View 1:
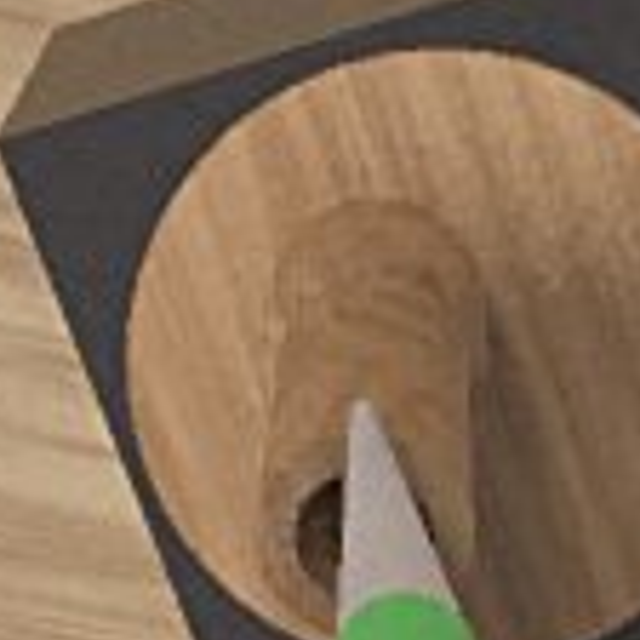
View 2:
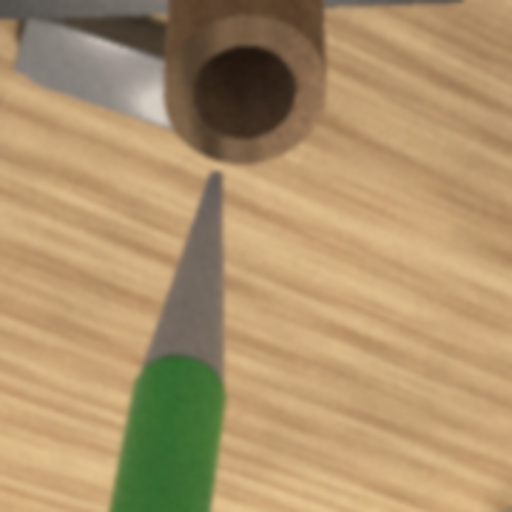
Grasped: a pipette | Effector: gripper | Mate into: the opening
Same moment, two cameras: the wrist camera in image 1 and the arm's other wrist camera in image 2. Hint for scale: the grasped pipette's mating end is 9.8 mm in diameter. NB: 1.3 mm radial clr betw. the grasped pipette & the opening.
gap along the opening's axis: 0.3 mm
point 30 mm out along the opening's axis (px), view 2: x=242, y=260
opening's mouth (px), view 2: x=244, y=93
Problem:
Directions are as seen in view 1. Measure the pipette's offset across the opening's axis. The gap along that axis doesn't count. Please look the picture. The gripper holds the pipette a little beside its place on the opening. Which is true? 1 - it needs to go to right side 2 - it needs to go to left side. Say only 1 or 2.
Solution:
1
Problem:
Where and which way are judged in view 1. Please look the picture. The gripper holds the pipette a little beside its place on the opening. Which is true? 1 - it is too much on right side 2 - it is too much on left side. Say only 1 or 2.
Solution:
2
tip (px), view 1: x=362, y=410
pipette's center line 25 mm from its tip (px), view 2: x=195, y=298
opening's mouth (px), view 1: x=363, y=539
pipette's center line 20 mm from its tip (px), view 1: x=380, y=517
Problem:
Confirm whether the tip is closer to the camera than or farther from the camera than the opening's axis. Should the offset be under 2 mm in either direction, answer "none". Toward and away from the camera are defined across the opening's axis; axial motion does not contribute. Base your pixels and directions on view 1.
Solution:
closer
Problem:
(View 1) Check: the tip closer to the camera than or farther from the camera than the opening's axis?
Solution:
closer
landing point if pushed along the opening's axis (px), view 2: x=216, y=175
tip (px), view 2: x=215, y=177
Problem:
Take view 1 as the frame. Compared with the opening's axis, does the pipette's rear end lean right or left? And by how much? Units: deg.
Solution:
6° right
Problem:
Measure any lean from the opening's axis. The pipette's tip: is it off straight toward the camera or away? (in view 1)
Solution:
Toward, by 3°.
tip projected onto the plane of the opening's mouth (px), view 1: x=362, y=409
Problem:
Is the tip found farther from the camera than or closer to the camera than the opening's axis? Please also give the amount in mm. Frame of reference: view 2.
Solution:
11.4 mm farther
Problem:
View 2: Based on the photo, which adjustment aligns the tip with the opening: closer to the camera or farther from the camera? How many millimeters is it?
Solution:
11.4 mm closer
